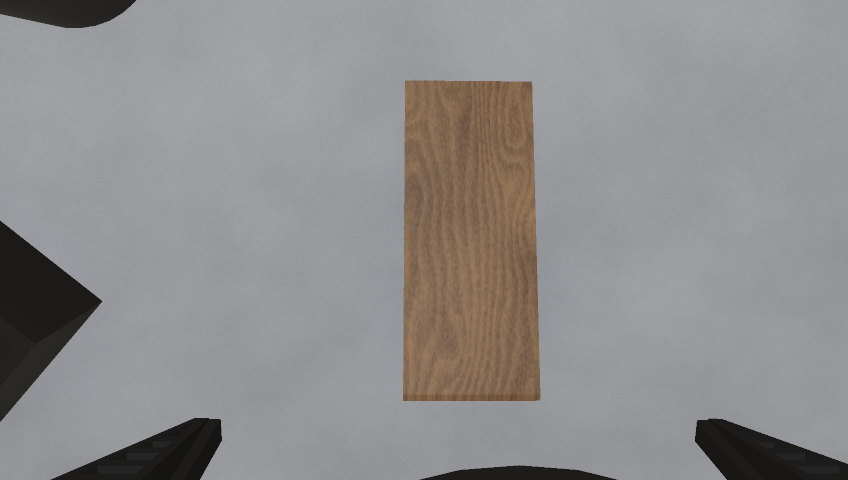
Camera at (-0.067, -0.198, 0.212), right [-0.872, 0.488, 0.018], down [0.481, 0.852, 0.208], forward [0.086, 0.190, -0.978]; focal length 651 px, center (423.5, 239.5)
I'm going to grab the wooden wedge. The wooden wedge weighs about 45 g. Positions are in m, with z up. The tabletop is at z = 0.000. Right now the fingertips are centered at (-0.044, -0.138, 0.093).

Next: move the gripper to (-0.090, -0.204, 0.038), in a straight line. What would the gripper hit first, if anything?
Nothing

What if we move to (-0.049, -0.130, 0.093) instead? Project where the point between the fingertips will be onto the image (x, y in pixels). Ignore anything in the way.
(499, 447)

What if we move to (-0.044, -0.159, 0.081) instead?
(407, 320)

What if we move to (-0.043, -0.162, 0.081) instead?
(397, 311)

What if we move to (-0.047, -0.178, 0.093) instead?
(369, 250)
